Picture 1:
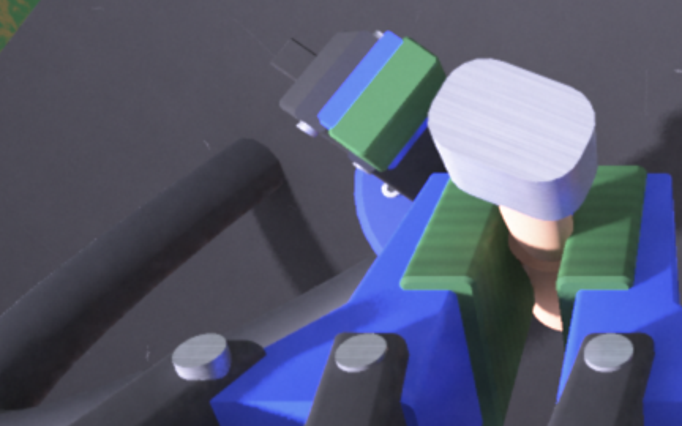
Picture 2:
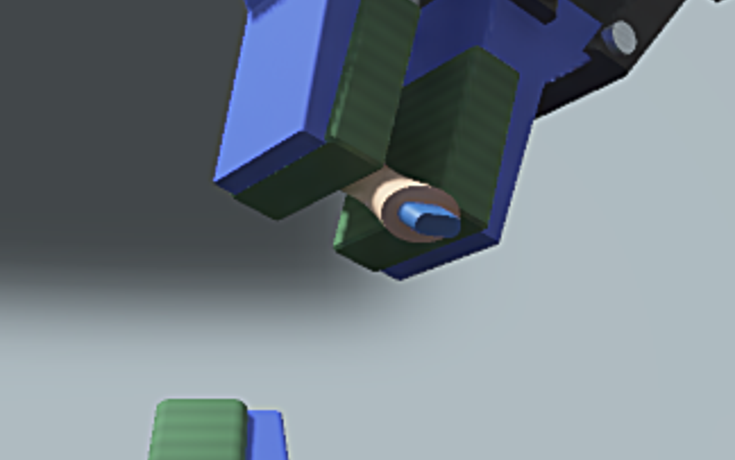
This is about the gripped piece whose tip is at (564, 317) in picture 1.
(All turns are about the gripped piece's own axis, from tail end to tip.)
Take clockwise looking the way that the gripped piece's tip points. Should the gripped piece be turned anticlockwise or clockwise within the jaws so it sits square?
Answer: anticlockwise

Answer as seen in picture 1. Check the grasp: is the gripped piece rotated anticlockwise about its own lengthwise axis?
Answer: no

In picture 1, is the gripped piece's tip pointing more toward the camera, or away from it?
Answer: away

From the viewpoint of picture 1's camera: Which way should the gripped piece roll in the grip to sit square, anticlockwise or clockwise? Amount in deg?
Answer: anticlockwise, 20°
